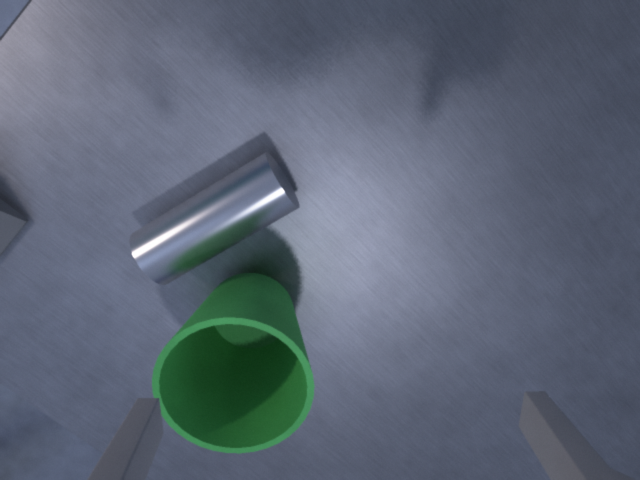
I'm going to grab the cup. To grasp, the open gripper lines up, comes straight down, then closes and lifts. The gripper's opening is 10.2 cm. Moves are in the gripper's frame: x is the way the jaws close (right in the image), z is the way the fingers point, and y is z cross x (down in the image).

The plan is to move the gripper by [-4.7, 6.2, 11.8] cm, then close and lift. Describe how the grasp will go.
It's held firmly, and lifts cleanly.

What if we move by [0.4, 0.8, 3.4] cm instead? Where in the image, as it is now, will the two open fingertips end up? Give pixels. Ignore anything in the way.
[201, 369] and [489, 365]

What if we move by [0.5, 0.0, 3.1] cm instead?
[200, 354] and [496, 350]

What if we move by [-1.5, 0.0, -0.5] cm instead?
[99, 428] and [473, 421]

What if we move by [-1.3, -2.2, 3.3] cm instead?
[142, 295] and [450, 291]

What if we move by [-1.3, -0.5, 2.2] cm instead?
[138, 357] and [456, 352]
